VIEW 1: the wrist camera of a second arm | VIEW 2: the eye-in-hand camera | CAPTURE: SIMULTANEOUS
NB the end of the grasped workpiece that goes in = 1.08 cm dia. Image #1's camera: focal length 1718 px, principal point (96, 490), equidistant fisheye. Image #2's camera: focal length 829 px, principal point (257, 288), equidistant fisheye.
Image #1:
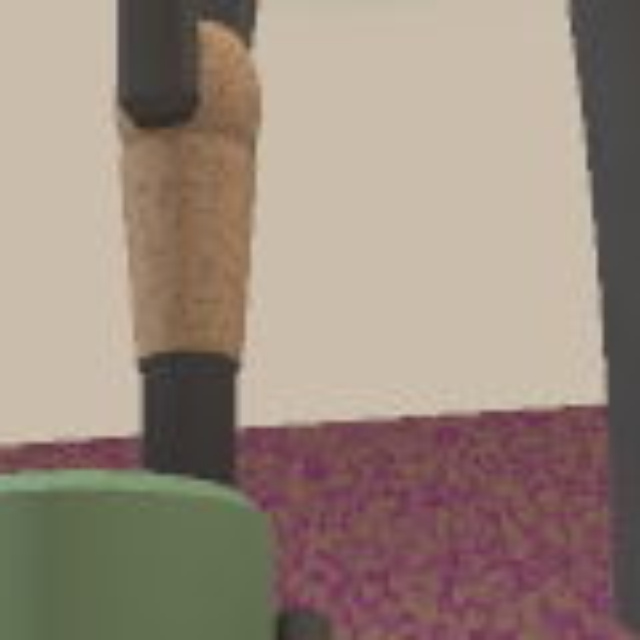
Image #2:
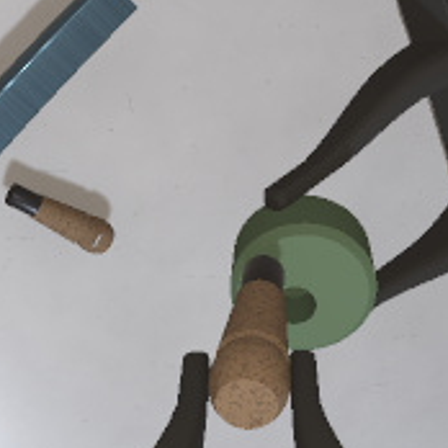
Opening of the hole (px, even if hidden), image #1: (60, 514)
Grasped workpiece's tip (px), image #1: (189, 489)
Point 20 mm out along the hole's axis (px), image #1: (61, 335)
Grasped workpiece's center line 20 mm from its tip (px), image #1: (189, 318)
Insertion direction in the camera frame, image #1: [0.00, 0.98, -0.21]
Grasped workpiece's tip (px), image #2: (264, 272)
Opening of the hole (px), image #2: (294, 305)
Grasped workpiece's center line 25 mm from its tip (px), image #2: (257, 324)
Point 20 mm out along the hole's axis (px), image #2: (295, 347)
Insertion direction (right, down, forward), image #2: [0.03, -0.50, 0.86]
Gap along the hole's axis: 3.3 mm
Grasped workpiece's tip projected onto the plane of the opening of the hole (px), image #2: (264, 266)
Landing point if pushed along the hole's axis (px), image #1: (190, 519)
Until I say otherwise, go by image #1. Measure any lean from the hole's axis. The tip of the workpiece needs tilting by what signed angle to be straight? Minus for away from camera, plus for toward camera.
-2.3°
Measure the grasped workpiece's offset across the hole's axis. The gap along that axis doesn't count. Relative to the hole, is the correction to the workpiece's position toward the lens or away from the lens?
Toward the lens
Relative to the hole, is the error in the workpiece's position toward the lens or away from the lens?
Away from the lens
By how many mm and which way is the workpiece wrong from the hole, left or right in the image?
14.0 mm right
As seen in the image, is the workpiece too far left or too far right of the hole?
Too far right
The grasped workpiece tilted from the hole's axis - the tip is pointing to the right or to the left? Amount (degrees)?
Left, 0.9°
